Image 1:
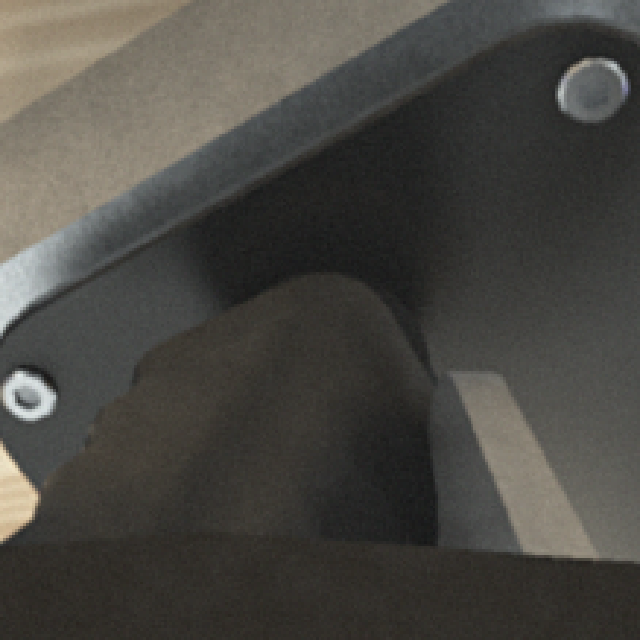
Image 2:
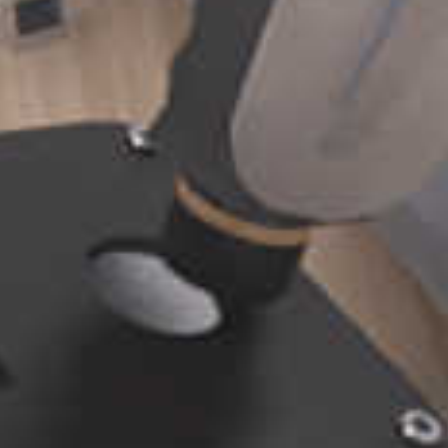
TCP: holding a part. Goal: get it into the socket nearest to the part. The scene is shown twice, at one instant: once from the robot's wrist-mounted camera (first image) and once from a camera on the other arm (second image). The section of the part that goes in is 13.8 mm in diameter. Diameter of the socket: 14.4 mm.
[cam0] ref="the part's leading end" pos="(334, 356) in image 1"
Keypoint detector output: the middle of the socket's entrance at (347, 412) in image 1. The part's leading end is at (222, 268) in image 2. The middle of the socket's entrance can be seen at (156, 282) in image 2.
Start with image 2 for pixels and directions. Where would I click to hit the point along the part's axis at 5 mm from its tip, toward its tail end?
(239, 224)
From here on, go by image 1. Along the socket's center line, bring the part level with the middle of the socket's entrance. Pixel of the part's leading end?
(337, 339)
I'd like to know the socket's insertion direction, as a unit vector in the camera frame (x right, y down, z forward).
[0.15, -0.51, 0.85]
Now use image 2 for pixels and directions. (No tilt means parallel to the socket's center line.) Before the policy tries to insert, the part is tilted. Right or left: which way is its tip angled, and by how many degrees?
Right, 3 degrees
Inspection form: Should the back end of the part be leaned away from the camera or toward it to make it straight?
The back end should be leaned 9° toward the camera.
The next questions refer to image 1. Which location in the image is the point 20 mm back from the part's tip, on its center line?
(255, 504)
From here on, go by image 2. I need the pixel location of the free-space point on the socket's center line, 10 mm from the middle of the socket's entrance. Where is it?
(190, 203)
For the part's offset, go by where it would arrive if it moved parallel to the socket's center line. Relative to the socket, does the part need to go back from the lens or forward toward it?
Forward toward the lens, 2.9 mm.
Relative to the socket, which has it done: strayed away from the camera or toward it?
away
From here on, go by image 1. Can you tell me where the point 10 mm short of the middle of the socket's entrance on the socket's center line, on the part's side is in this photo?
(339, 483)
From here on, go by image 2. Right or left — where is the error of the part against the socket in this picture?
Right
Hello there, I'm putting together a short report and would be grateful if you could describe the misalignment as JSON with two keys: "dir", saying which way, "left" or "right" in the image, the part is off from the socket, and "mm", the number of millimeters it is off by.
{"dir": "right", "mm": 5.3}
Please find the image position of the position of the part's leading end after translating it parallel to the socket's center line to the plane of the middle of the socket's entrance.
(212, 289)
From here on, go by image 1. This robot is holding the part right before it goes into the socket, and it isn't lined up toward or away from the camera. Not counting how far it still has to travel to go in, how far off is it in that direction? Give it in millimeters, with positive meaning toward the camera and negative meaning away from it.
+5.9 mm
